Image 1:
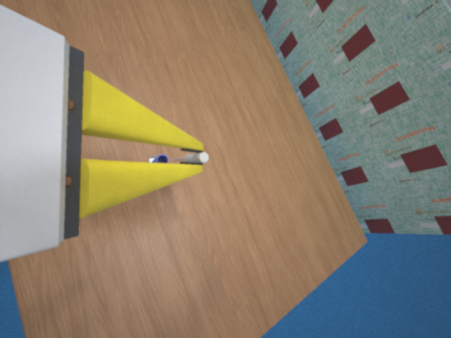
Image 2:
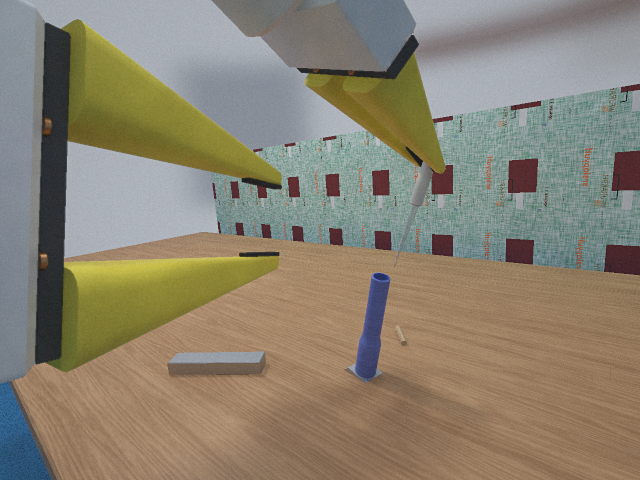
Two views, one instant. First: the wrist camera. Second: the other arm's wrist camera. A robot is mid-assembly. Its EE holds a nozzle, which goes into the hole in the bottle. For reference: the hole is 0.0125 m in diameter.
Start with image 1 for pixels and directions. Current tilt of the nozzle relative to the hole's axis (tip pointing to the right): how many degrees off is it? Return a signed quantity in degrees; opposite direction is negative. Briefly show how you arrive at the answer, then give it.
Tip at [173, 159]
50 mm back along its center line: [186, 158]
If it were straight, that would be at [180, 155]
The difference has a component of 6.2 px to the right
At about 0.92 px/mm, that's 6.2 / 0.92 = 6.7 mm
Its back end leans asin(6.7 / 50) = 8° that way, so its tip points to the left
Final answer: -8
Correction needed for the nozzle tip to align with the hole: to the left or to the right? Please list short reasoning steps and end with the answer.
Tip at [173, 159], hole at [162, 159]
Gap along the axis ≈ 6.0 mm
Pushed straight in, it lands at [172, 160]
Its miss has a component of 9.9 px to the right
Scale that way ≈ 0.78 px/mm
Offset = 9.9 / 0.78 = 12.7 mm
Final answer: Left
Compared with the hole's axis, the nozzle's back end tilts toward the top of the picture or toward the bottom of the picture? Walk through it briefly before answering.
Tip at [173, 159]
50 mm back along its center line: [186, 158]
If it were straight, that would be at [180, 155]
The difference has a component of 2.7 px toward the bottom of the picture
At about 0.91 px/mm, that's 2.7 / 0.91 = 3.0 mm
Its back end leans asin(3.0 / 50) = 3° that way, so its tip points toward the top of the picture
Final answer: Down
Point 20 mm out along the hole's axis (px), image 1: [164, 158]
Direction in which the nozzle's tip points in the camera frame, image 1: [-0.53, -0.02, 0.85]
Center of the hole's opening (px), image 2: [381, 276]
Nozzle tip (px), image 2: [393, 267]
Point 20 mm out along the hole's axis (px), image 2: [384, 254]
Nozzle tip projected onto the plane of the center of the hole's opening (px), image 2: [392, 273]
